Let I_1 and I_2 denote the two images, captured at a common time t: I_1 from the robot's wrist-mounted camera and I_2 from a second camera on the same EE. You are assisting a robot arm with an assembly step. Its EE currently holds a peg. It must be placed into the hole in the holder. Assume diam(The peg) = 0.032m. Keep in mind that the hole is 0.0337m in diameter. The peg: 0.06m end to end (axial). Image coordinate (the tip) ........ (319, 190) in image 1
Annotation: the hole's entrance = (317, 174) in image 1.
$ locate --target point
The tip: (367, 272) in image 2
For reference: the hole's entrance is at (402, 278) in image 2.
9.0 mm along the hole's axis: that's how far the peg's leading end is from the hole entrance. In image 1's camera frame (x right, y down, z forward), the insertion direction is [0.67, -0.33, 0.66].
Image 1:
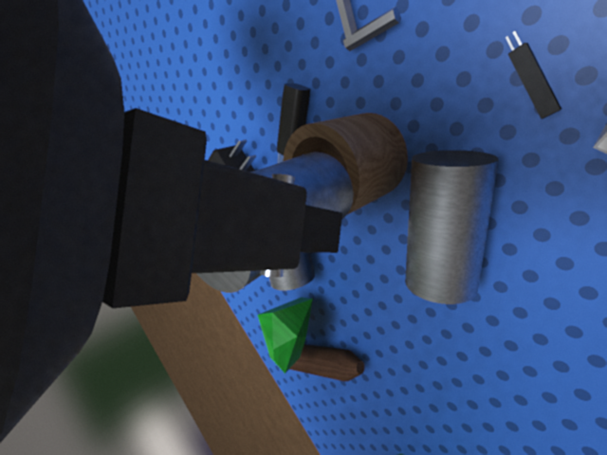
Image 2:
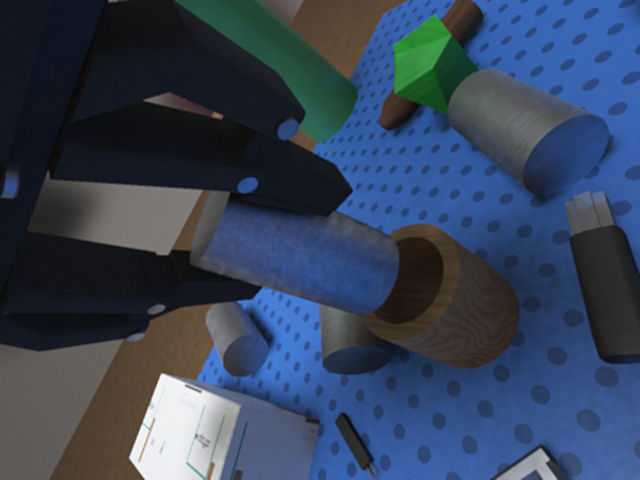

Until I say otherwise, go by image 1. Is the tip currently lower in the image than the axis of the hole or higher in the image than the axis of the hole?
lower

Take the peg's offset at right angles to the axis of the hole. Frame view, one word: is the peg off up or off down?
down

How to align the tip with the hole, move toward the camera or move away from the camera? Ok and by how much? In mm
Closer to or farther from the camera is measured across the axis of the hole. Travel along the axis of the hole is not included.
away, 6.0 mm

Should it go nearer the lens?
No

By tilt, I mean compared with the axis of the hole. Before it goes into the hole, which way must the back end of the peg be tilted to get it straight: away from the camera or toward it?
The back end must be tilted 7.3° away from the camera.

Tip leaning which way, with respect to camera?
Away from the camera.

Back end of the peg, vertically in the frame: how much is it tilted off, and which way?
2.3°, down

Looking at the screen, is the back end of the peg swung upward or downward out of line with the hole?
downward

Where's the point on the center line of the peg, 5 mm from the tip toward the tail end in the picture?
(312, 193)

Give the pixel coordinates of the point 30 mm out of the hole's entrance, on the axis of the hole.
(269, 191)

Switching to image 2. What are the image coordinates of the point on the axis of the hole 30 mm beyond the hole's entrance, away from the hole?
(343, 245)

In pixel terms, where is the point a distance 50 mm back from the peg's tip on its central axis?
(242, 225)

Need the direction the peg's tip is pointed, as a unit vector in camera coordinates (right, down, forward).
[0.82, 0.33, 0.46]

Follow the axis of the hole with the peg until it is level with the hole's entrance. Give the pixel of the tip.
(383, 281)

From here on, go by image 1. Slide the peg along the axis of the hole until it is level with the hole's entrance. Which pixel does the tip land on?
(332, 184)

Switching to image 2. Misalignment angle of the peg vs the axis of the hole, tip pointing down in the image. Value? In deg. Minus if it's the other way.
-6.4
